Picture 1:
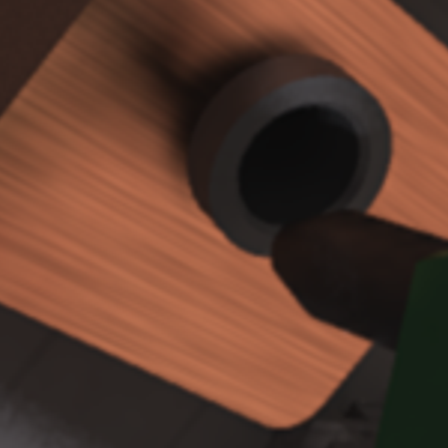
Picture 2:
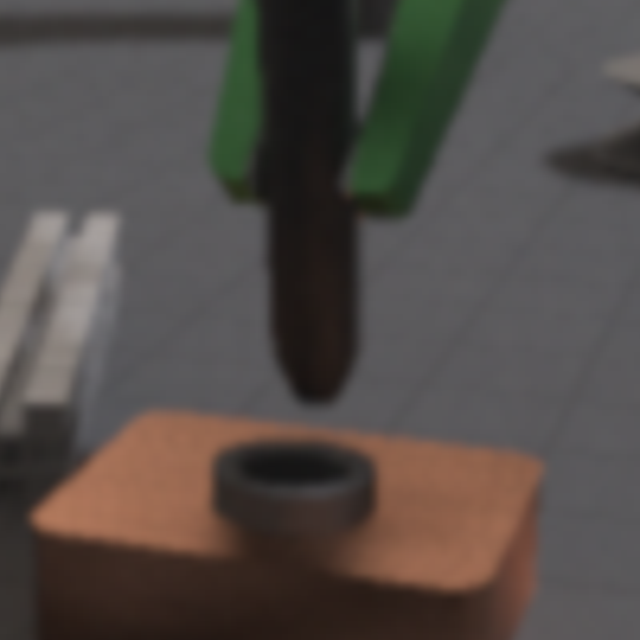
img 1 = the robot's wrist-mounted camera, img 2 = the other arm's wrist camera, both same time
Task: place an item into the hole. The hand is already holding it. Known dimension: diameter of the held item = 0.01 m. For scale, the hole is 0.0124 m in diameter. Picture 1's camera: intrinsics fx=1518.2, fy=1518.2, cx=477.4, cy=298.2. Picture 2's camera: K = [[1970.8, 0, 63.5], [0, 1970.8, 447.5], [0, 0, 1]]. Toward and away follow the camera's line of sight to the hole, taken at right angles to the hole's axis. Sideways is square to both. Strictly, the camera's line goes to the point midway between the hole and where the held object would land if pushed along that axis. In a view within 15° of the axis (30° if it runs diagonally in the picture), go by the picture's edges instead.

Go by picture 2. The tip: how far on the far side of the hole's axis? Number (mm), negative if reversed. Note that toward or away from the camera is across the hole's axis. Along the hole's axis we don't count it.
4.9
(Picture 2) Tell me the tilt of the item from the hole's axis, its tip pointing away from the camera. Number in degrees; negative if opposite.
18
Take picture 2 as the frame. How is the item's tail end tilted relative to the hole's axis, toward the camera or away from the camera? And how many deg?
Toward, 18°
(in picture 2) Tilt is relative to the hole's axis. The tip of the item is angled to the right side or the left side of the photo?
It is angled to the right side.
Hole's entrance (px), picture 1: [303, 170]
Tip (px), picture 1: [296, 250]
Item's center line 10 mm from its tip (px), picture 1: [371, 277]
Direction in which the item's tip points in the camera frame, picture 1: [-0.70, -0.24, 0.67]
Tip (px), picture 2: [317, 392]
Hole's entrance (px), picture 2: [293, 465]
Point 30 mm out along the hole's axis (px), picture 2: [302, 202]
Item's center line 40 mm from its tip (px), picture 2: [307, 72]
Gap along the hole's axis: 7.1 mm
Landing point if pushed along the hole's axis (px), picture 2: [315, 450]
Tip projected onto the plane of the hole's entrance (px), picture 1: [259, 211]
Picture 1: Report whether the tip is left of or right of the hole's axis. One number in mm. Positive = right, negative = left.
-5.4
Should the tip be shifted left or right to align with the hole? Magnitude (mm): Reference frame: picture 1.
Right, 5.4 mm
